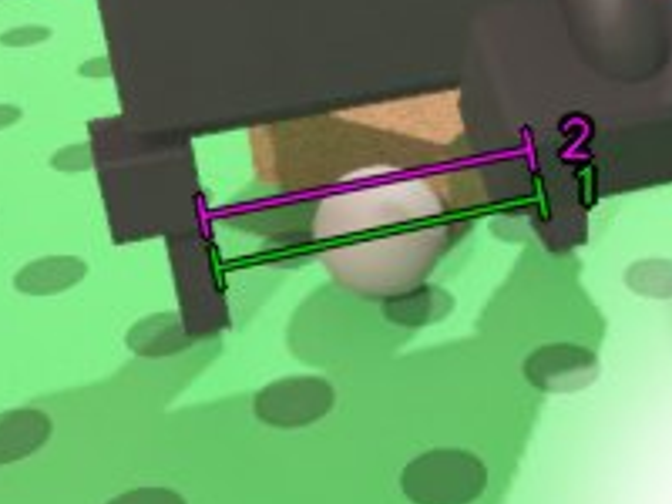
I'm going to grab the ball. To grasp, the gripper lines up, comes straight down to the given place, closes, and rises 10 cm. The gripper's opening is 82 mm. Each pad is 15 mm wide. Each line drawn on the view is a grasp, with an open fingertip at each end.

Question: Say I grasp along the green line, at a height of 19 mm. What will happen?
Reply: It's held firmly, and lifts cleanly.
